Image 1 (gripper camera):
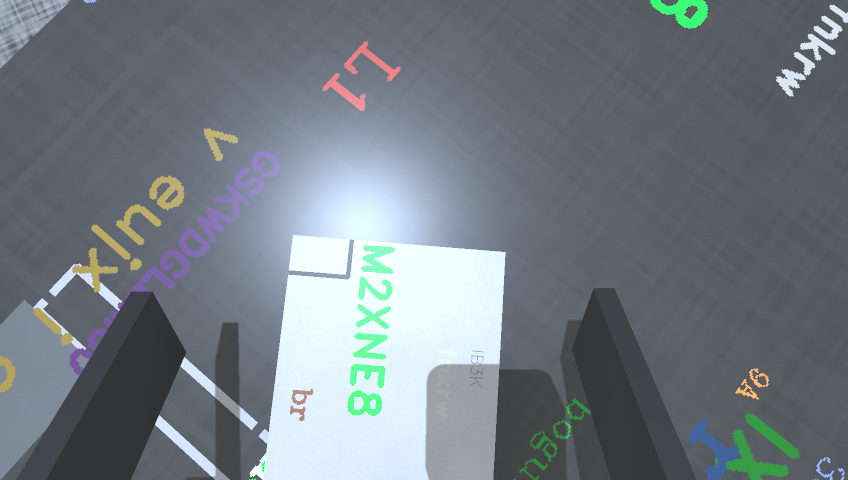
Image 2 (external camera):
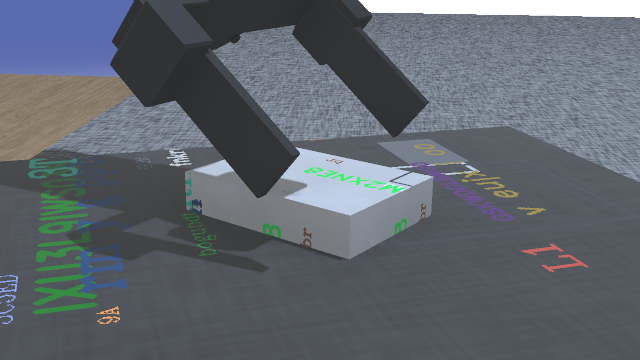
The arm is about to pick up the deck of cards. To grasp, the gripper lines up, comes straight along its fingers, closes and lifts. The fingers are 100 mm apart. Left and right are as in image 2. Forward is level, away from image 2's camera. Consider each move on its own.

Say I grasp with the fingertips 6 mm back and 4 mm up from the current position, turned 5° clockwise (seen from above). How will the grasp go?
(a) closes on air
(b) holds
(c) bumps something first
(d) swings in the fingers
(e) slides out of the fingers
a

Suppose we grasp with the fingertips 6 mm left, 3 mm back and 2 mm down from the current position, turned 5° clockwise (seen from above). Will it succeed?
No

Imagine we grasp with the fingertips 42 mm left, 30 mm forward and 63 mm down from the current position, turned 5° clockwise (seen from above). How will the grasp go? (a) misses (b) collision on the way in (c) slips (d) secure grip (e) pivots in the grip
b

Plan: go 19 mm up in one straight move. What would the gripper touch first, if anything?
Nothing

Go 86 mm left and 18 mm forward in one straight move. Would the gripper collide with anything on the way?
No.

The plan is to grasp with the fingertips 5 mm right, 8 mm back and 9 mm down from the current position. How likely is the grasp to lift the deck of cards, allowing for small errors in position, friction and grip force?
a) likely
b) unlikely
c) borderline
c
